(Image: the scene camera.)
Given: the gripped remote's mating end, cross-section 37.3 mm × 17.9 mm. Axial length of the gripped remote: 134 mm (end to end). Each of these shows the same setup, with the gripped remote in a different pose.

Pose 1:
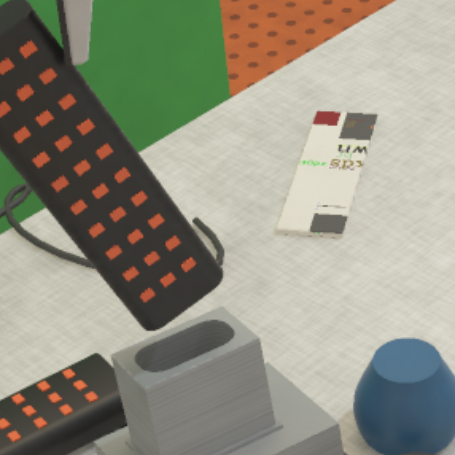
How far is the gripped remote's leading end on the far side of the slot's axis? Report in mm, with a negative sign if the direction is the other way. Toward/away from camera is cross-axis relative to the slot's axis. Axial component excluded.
1.2
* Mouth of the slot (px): [184, 345]
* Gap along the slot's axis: 20.9 mm

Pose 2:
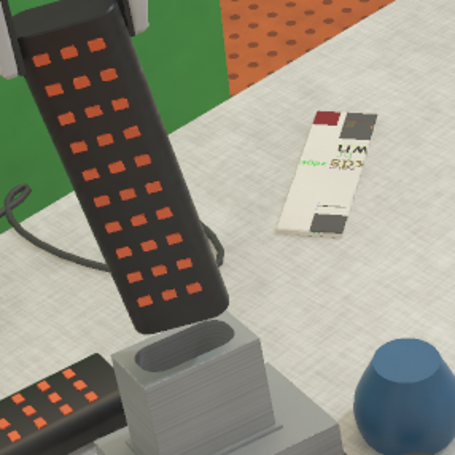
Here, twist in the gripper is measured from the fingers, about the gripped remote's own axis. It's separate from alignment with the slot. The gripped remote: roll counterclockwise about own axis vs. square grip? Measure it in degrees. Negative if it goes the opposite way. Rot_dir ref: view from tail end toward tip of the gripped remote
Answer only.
-26
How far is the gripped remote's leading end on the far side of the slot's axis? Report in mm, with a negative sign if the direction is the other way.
-2.6
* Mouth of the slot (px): [184, 345]
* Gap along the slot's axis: 16.7 mm

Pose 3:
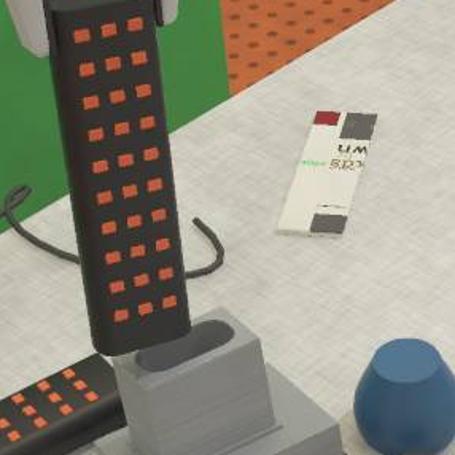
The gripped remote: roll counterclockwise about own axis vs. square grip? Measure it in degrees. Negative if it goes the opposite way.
-6
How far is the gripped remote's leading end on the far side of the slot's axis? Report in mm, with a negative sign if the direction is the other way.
-5.8
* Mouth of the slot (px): [184, 345]
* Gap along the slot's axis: 11.6 mm

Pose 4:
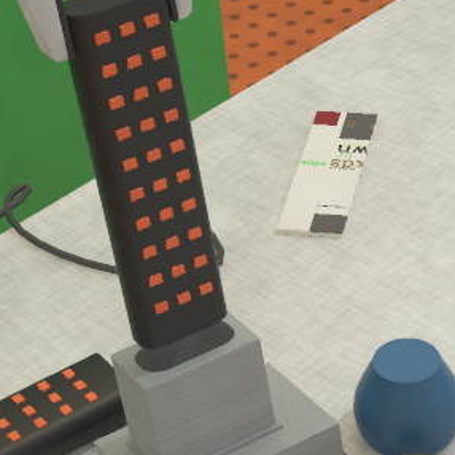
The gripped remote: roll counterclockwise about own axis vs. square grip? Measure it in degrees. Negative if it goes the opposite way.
0
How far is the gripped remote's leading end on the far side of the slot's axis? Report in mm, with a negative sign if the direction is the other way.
0.0
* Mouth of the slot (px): [184, 345]
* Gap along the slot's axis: 9.1 mm

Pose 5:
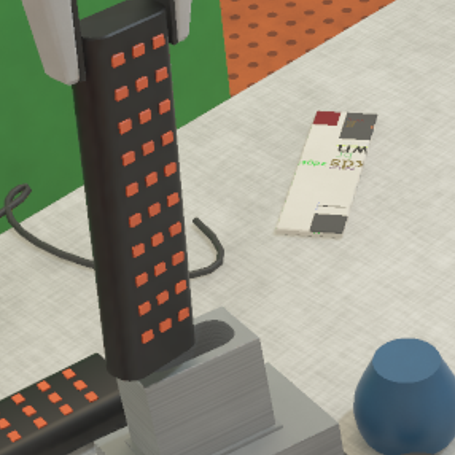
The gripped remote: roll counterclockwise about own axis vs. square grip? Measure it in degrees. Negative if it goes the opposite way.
5
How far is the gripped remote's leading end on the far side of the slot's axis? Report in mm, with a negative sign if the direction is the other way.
-13.8
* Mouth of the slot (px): [184, 345]
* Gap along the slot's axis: 7.6 mm

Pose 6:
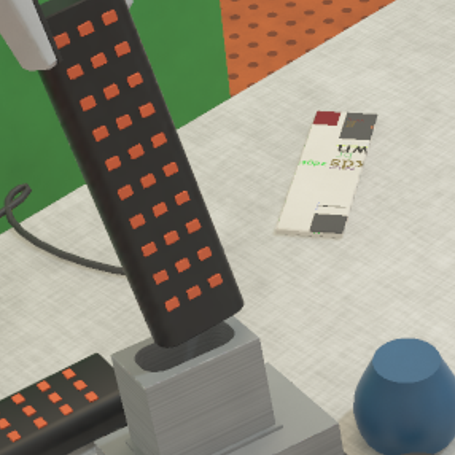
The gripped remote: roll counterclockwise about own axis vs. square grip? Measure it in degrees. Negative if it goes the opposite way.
-30
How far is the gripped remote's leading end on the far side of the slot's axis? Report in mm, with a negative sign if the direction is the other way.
1.2
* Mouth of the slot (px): [184, 345]
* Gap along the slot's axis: 8.1 mm

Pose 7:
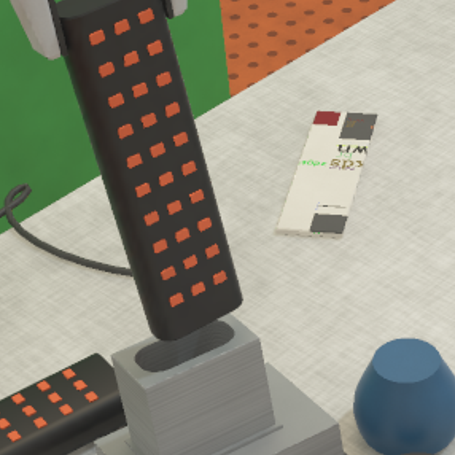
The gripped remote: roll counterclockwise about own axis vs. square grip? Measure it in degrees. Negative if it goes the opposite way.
0
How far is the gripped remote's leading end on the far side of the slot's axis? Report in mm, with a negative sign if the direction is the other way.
0.2
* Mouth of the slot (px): [184, 345]
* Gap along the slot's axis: 12.0 mm

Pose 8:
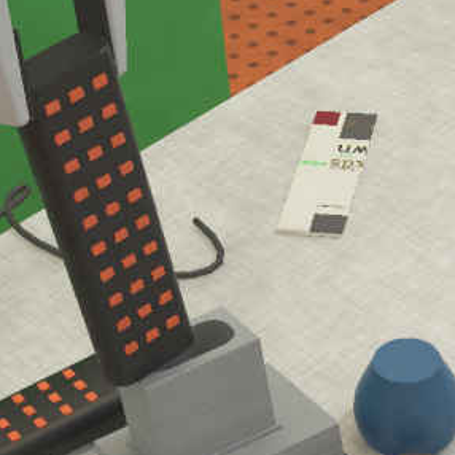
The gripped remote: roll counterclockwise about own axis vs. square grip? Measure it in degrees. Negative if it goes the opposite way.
-19
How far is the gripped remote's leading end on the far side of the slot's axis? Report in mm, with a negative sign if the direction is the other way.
-6.1
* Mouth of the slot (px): [184, 345]
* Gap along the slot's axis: 2.7 mm
